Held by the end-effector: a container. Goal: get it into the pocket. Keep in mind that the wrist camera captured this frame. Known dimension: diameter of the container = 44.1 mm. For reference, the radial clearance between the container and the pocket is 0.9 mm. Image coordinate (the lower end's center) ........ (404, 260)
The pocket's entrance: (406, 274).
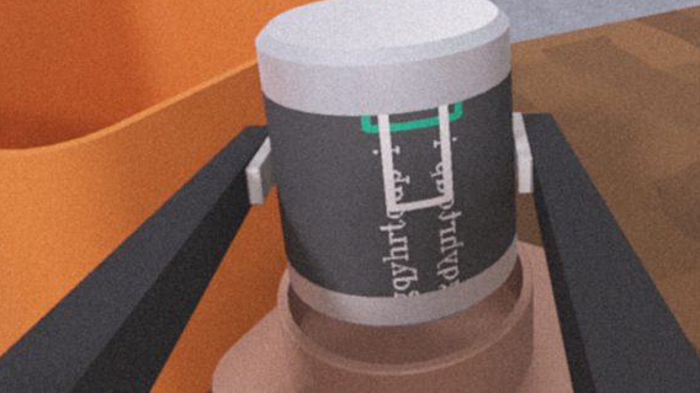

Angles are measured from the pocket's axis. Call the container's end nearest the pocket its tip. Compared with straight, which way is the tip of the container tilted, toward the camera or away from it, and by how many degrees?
Toward the camera, 5°

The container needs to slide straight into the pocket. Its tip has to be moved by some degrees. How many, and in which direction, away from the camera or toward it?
5 degrees, away from the camera.

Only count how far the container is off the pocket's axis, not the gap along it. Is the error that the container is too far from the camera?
Yes

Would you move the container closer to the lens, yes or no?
Yes

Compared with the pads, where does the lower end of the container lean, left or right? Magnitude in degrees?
0°

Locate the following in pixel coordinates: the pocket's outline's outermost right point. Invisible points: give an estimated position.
(520, 260)

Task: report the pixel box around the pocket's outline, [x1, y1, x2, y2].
[287, 207, 523, 364]

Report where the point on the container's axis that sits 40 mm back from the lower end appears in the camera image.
(387, 66)

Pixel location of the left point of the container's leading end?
(301, 272)

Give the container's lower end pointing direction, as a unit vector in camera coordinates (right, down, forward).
[0.05, 0.95, 0.30]

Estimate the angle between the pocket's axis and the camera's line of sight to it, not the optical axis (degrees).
52°

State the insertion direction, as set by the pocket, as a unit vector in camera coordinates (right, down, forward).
[0.04, 0.93, 0.37]

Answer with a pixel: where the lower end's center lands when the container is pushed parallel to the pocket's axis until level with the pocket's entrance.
(405, 272)

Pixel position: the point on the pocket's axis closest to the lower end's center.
(405, 261)
